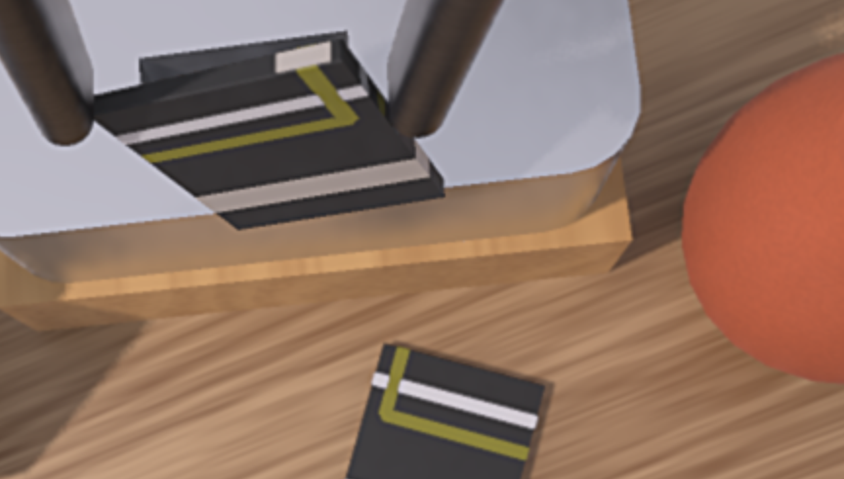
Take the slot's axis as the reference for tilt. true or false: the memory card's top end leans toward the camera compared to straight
false

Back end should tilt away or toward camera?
toward

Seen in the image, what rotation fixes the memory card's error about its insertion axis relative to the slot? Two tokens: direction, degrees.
anticlockwise 3

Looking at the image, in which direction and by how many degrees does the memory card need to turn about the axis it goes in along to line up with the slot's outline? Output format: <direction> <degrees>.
counterclockwise 3

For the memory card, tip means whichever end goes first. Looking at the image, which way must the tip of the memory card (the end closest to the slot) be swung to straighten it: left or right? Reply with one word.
left

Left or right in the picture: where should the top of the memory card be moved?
Right

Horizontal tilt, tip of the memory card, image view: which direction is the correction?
Left

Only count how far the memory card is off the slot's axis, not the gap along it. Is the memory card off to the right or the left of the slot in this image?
The right

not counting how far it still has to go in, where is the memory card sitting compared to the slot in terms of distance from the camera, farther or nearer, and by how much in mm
nearer, 22 mm

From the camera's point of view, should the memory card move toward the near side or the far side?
Toward the far side.

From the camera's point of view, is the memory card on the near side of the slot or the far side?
The near side.
